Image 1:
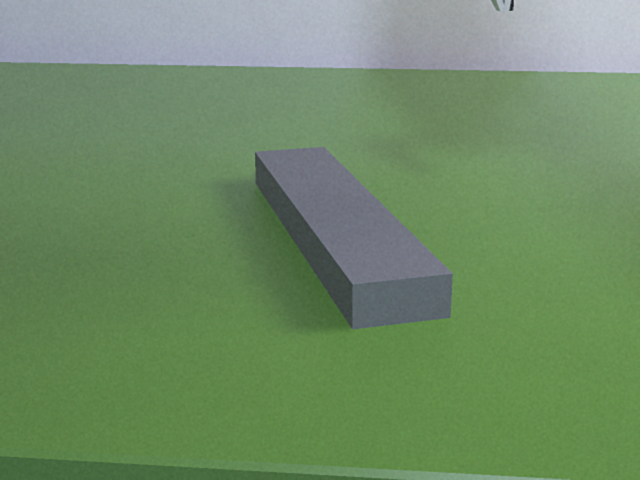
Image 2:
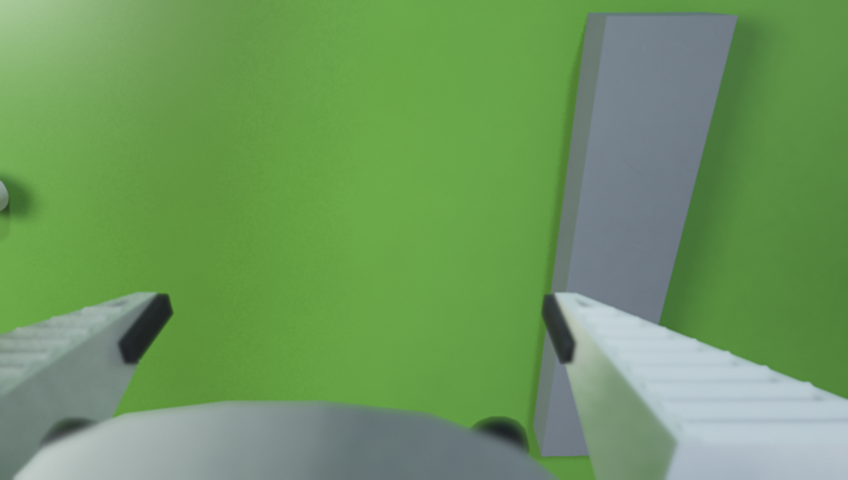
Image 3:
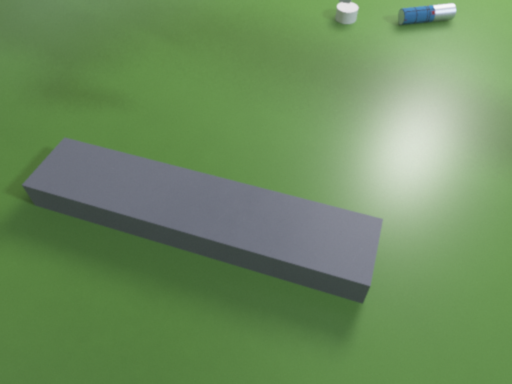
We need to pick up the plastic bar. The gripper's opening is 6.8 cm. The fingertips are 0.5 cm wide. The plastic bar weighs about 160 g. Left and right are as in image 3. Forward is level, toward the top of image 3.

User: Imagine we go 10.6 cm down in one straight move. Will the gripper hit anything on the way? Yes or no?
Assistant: No
